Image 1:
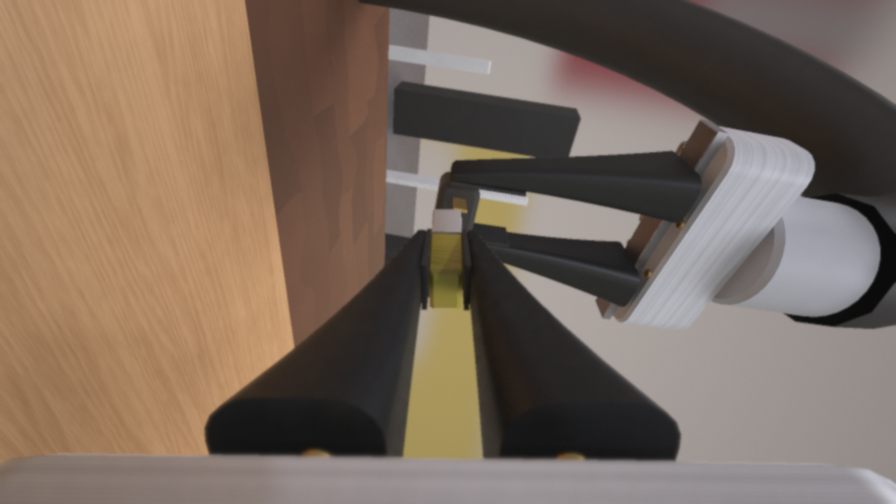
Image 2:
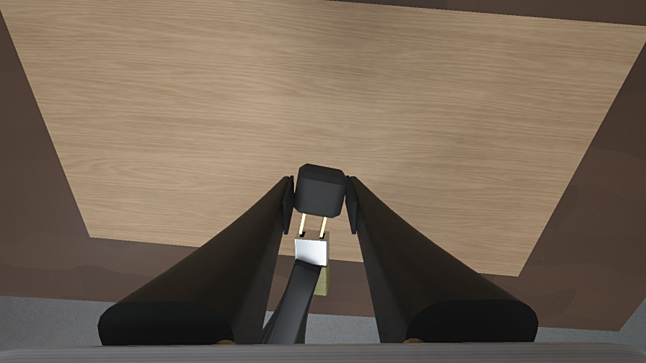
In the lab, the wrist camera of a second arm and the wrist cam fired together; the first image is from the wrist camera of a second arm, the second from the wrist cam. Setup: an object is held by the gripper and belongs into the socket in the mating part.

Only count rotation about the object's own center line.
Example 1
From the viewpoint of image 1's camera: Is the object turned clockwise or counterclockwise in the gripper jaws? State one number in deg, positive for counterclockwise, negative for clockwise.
-1
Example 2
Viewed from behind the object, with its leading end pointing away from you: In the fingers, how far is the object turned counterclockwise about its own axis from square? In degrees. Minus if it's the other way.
1
